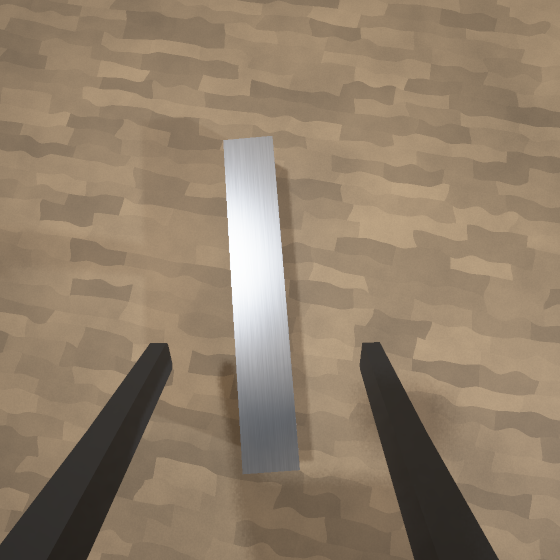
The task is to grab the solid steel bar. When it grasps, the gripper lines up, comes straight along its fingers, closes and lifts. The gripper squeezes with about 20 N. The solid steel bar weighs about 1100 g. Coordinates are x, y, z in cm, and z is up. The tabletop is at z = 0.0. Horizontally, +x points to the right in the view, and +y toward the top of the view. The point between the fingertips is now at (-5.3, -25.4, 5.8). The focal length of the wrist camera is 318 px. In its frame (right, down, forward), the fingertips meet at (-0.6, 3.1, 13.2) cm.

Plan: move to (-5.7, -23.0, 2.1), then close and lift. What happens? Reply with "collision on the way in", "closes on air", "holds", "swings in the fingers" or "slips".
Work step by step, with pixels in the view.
Open fingertips: (190, 303) and (336, 302)
Their height above the table: 2.1 cm
Way in: clear.
The fingers overlap it by 1.5 cm from their tips.
Width at the pads: 2.8 cm
Once gripped, the pads press on it head-on.
Weight: about 1100 g
Center of mass: (261, 295)
The pads can hold that.
Answer: holds

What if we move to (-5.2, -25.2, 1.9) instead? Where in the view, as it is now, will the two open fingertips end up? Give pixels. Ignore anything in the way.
(198, 342) and (346, 342)
